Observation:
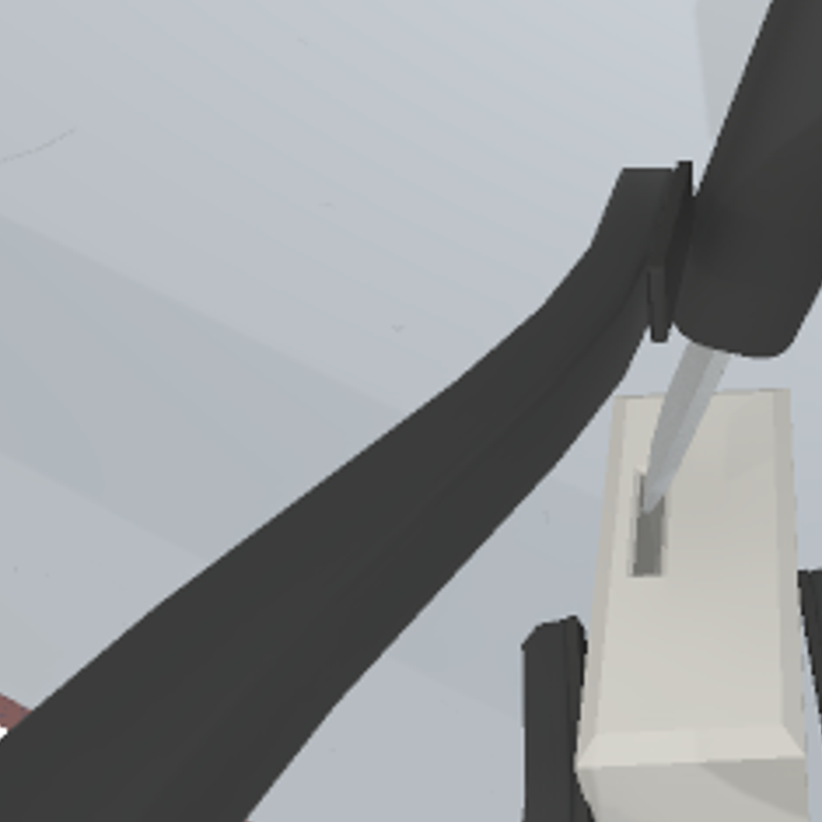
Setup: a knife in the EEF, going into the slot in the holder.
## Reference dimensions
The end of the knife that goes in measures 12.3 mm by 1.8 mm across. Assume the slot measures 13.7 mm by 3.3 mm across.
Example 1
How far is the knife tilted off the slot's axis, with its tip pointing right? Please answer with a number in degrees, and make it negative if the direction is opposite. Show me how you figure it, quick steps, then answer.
Tip at (650, 477)
50 mm back along its center line: (776, 197)
If it were straight, that would be at (597, 177)
The difference has a component of 170.9 px right
At about 10.22 px/mm, that's 170.9 / 10.22 = 16.7 mm
Its tail end leans asin(16.7 / 50) = 20° that way, so its tip points left
So: -20

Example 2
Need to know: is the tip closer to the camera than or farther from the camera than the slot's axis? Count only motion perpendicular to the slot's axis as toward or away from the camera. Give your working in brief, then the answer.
Tip at (650, 477), slot at (649, 518)
Gap along the axis ≈ 5.8 mm
Pushed straight in, it lands at (655, 504)
Its miss has a component of 12.1 px farther from the camera
Scale that way ≈ 7.13 px/mm
Offset = 12.1 / 7.13 = 1.7 mm
So: Farther

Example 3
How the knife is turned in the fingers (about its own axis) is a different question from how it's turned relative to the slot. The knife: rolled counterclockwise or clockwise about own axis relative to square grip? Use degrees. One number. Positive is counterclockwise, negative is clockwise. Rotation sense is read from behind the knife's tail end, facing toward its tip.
0

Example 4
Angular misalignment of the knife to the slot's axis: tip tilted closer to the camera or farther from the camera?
Farther

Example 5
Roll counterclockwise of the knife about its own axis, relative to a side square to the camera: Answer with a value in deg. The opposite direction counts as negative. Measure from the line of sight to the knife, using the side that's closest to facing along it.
15
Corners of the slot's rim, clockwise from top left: (640, 470), (665, 469), (659, 570), (632, 571)
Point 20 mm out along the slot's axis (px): (631, 419)
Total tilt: 20°
